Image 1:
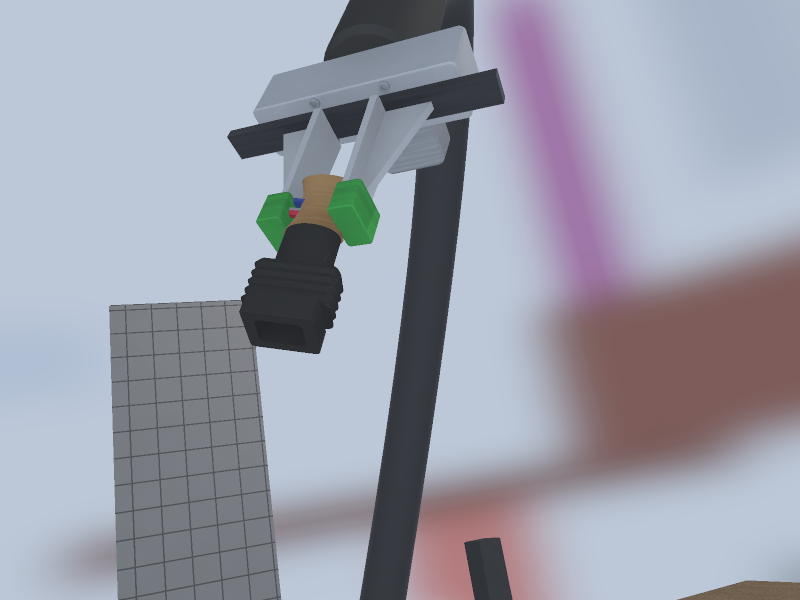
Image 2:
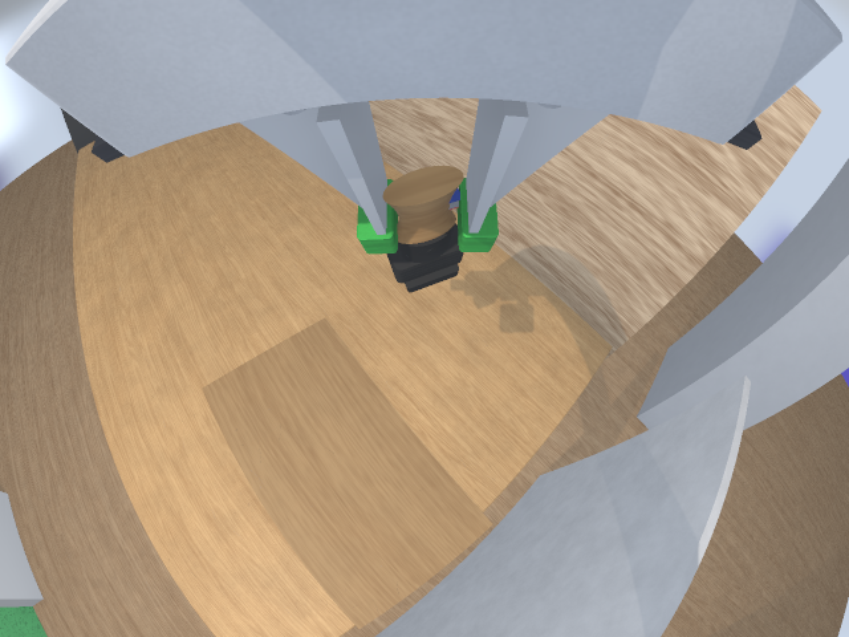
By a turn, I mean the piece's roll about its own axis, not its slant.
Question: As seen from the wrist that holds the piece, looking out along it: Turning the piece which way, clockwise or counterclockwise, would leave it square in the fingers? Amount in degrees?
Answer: 20° clockwise
